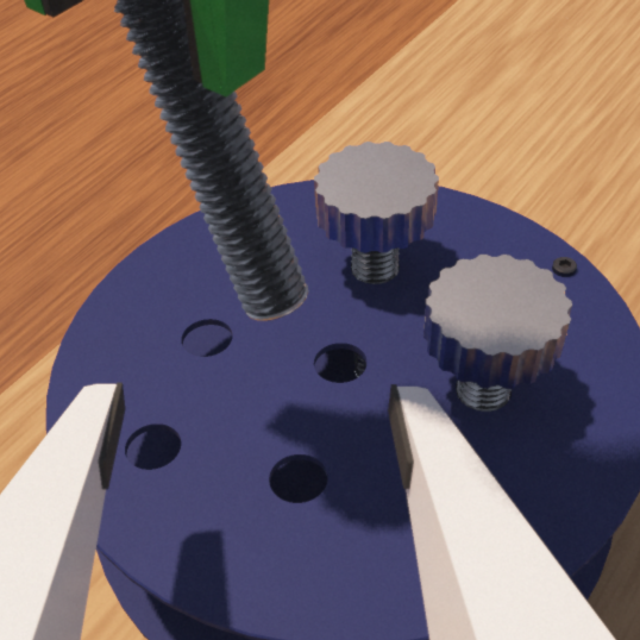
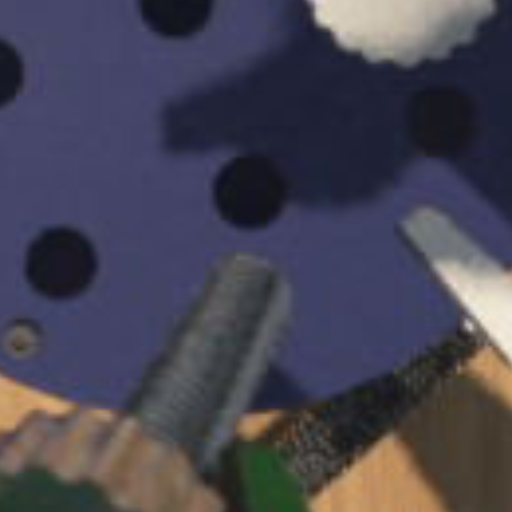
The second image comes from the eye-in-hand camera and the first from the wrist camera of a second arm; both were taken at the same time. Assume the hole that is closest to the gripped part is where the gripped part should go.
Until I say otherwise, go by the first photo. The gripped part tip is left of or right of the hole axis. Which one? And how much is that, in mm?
Left, 0.3 mm

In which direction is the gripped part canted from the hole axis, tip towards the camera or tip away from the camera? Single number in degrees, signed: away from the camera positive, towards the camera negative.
-13

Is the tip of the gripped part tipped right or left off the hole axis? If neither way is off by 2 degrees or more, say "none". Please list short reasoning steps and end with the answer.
Tip at (277, 301)
50 mm back along its center line: (158, 5)
If it were straight, that would be at (245, 18)
The difference has a component of 88.5 px left
At about 7.57 px/mm, that's 88.5 / 7.57 = 11.7 mm
Its back end leans asin(11.7 / 50) = 14° that way, so its tip points right
Answer: Right

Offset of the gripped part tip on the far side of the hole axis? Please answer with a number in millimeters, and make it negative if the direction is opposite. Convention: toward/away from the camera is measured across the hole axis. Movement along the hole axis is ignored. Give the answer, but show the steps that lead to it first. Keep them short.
The first photo: tip at (277, 301), hole at (298, 478)
The second photo: tip at (248, 296), hole at (250, 193)
Let g be the gap along the axis, d the offset away from the first photo's camera, and s the offset to the right in the first photo
s ≈ -0.3 mm
In the first photo it looks 30.8 mm out along the axis: 0.56 g + 0.83 d = 30.8
In the second photo it looks 12.3 mm out along the axis: 0.37 g - 0.8 d - 0.47 s = 12.3
Solving: g = 46.0 mm, d = 6.1 mm
Answer: 6.1
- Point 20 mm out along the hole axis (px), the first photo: (292, 420)
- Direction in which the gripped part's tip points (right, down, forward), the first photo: [0.30, 0.72, 0.62]
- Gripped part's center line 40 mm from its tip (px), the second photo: (155, 461)
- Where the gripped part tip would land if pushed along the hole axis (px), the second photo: (224, 168)
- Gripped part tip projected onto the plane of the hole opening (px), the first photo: (294, 455)

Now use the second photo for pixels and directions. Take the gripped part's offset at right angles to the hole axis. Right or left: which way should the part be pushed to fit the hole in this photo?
It should be pushed to the right.
